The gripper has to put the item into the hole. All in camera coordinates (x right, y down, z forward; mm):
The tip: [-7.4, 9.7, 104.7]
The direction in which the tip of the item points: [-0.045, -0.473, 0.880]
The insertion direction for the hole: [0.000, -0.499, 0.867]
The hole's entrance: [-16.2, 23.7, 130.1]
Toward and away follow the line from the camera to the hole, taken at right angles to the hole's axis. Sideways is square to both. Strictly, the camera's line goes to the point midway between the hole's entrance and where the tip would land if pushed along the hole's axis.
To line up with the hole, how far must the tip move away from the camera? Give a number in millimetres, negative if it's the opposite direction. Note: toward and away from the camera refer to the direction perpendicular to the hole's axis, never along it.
26

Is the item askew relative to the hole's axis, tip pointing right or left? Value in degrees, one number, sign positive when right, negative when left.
-2

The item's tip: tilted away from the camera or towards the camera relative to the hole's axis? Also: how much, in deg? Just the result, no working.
away, 2 degrees

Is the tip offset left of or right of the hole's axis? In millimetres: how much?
right, 5 mm
